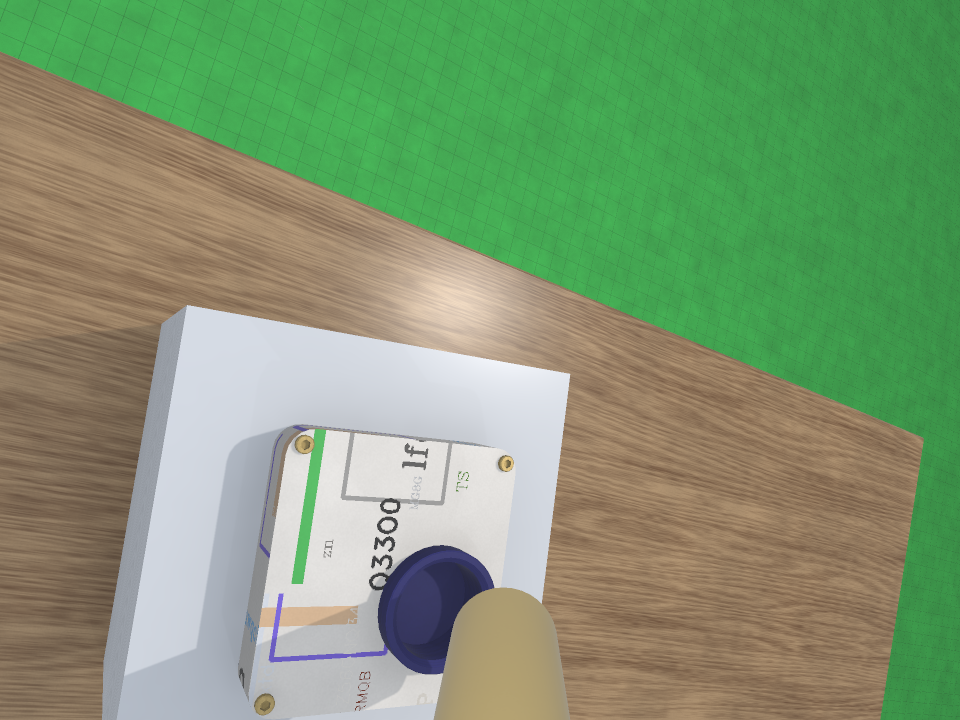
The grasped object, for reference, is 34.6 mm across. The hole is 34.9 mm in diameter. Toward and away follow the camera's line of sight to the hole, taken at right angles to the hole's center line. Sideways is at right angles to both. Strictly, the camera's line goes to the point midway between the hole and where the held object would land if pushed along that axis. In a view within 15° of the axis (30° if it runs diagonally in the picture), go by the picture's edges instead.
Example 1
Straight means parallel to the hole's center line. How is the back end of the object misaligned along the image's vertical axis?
Tilted down

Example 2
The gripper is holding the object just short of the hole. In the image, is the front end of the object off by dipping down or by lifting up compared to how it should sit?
up

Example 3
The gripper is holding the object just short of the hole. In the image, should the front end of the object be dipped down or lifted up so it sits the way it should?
down

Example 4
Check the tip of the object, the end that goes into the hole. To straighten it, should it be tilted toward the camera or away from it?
Toward the camera

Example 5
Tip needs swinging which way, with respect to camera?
Toward the camera.

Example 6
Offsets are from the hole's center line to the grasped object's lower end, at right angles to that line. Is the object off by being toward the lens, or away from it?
Away from the lens, 6.8 mm.

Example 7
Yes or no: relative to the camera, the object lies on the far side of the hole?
Yes

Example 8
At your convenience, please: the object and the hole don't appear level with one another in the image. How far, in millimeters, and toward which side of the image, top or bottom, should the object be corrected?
Toward the bottom, 4.3 mm

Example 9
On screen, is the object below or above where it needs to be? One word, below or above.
above
